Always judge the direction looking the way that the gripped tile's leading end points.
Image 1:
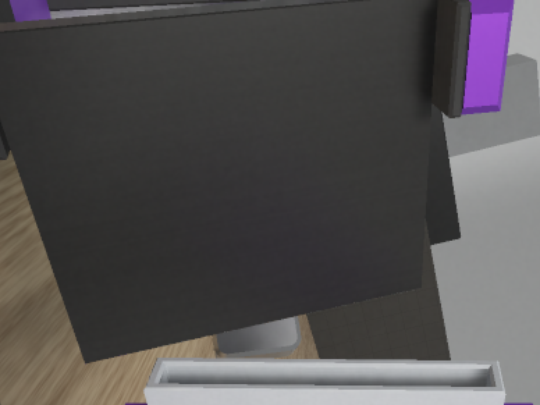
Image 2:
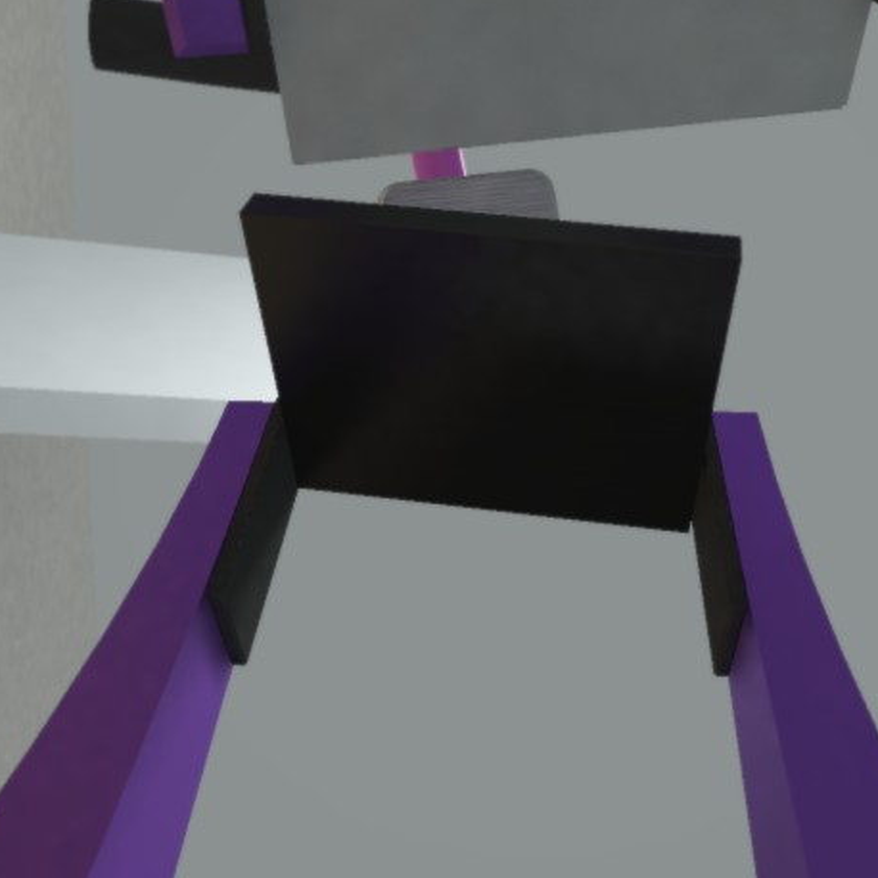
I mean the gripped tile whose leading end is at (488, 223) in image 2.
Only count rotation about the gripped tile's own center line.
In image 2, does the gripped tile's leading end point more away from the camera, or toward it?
Toward
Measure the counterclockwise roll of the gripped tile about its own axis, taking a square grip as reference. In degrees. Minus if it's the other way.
+7
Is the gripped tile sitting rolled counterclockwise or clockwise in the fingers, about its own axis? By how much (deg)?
Counterclockwise, 7°
